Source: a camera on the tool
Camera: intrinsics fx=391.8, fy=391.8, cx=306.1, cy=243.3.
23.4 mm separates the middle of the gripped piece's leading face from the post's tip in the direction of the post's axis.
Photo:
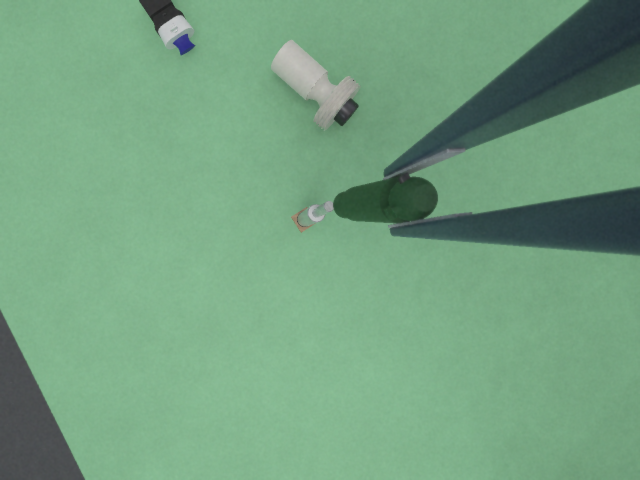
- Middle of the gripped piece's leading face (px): [345, 204]
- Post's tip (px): [329, 206]
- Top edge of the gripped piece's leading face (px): [345, 191]
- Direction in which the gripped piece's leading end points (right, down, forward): [-0.24, -0.07, 0.97]
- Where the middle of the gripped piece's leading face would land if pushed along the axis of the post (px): [335, 209]

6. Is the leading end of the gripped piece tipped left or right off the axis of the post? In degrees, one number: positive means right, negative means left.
-7

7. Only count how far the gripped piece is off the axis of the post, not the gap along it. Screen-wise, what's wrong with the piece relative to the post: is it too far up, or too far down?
It's too far down on the screen.

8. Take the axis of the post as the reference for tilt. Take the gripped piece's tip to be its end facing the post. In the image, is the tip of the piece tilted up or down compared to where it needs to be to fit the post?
up

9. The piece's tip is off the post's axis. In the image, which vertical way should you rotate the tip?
Down

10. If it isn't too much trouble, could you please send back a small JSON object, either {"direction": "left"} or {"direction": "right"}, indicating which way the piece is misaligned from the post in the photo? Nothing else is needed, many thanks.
{"direction": "right"}

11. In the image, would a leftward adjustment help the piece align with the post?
Yes
